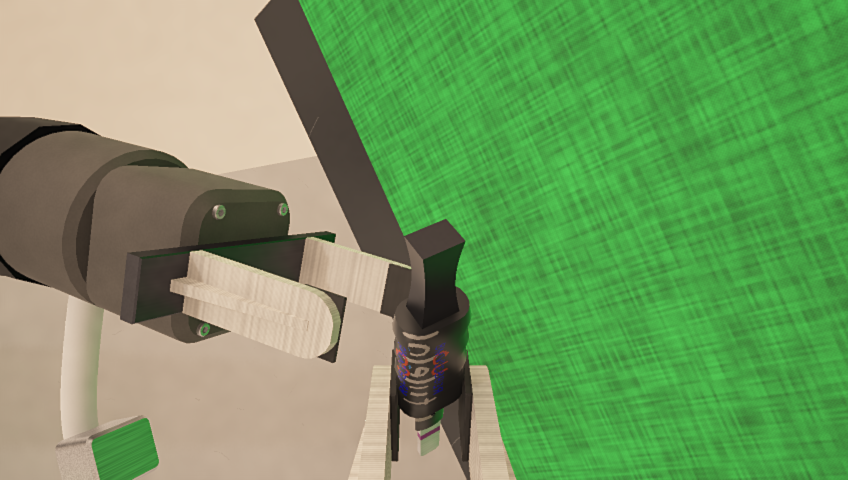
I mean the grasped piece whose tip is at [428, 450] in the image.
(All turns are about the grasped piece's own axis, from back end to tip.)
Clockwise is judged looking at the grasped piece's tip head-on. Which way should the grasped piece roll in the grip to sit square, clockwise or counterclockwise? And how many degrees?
Counterclockwise, 30°
